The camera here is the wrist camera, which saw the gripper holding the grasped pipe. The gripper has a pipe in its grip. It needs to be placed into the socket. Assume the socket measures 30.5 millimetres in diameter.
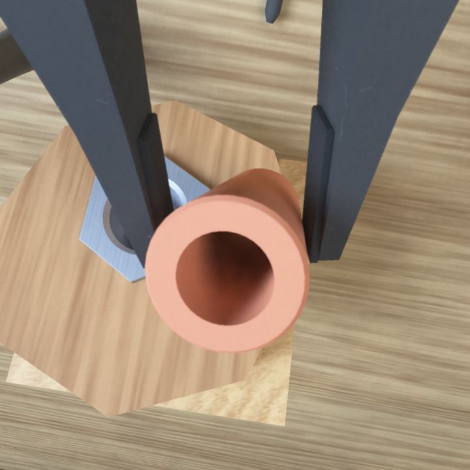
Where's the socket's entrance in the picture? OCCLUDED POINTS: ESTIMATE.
[145, 213]
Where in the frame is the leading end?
[258, 209]
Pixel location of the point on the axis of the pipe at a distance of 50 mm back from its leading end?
[241, 243]
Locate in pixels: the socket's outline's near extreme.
[155, 248]
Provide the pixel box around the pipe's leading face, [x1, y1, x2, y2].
[219, 168, 299, 247]
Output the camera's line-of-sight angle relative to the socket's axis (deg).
24°
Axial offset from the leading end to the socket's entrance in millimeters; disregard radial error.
11.7 mm
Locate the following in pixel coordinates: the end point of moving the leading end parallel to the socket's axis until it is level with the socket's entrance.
[257, 219]
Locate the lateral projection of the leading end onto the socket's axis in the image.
[137, 202]
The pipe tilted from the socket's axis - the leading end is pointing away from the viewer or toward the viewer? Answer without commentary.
away
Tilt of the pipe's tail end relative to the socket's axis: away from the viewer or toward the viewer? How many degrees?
toward, 26°
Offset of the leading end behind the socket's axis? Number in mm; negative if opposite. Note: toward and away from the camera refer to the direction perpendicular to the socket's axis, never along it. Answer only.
-17.4
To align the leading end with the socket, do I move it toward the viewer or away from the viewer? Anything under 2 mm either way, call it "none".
away
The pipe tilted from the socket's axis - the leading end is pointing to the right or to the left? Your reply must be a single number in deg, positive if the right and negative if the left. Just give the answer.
+16
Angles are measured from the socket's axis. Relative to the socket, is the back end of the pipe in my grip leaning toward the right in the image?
No
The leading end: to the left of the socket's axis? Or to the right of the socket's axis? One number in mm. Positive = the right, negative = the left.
+41.5
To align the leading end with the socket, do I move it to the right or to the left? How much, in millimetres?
left, 41.5 mm
